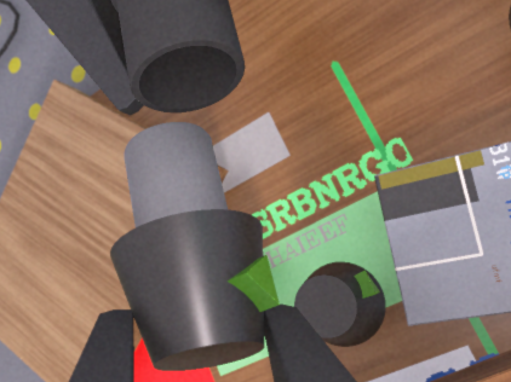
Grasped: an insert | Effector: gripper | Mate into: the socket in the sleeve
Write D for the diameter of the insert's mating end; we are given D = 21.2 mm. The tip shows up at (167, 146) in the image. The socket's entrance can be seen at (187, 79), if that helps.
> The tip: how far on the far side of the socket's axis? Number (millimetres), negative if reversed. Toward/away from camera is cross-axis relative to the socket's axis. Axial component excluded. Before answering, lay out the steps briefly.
Tip at (167, 146), socket at (187, 79)
Gap along the axis ≈ 7.1 mm
Pushed straight in, it lands at (162, 121)
Its miss has a component of 36.2 px farther from the camera
Scale that way ≈ 2.51 px/mm
Offset = 36.2 / 2.51 = 14.4 mm
Answer: 14.4
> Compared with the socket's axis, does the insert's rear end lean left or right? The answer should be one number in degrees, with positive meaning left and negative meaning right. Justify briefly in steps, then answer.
Tip at (167, 146)
50 mm back along its center line: (208, 353)
If it were straight, that would be at (204, 353)
The difference has a component of 3.6 px right
At about 4.91 px/mm, that's 3.6 / 4.91 = 0.7 mm
Its rear end leans asin(0.7 / 50) = 1° that way, so its tip points left
Answer: -1
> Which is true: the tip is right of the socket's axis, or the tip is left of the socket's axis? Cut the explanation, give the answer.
Left
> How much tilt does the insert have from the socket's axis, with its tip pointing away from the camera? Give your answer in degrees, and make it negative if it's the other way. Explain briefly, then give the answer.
Tip at (167, 146)
50 mm back along its center line: (208, 353)
If it were straight, that would be at (204, 353)
The difference has a component of 0.2 px farther from the camera
At about 1.01 px/mm, that's 0.2 / 1.01 = 0.2 mm
Its rear end leans asin(0.2 / 50) = 0° that way
Answer: 0
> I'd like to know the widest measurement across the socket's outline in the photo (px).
99 px
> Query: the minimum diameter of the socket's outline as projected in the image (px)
60 px
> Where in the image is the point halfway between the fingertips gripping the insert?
(197, 312)
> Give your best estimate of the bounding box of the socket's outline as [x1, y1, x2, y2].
[139, 45, 236, 108]
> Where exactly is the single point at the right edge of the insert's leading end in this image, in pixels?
(208, 137)
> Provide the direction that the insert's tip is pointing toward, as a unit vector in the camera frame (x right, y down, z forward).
[-0.16, -0.89, 0.42]
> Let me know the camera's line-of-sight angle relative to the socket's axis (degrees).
53°
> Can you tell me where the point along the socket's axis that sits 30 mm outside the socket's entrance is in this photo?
(212, 199)
